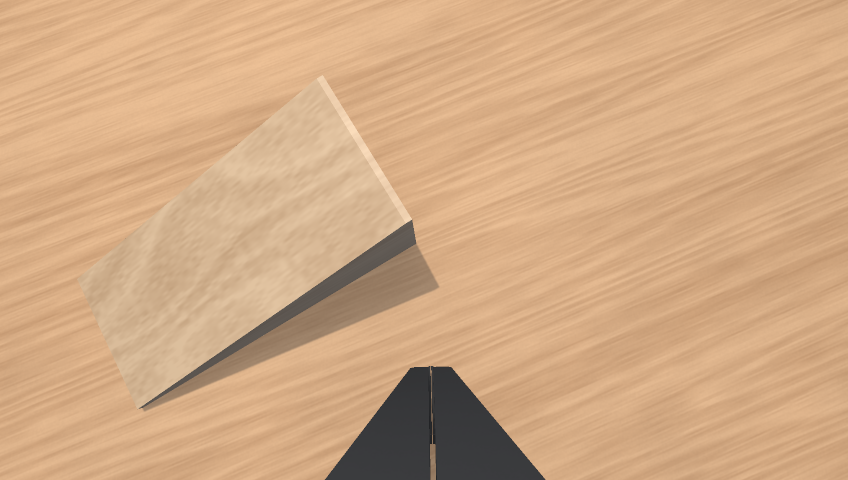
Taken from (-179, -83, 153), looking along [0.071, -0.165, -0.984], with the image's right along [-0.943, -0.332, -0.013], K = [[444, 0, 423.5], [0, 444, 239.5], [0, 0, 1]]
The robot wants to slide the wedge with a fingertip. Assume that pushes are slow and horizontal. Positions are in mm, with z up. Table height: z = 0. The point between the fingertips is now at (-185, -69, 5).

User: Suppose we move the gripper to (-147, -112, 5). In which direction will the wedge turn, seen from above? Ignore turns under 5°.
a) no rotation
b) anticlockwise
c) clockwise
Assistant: b

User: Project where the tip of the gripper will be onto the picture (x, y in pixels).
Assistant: (368, 209)
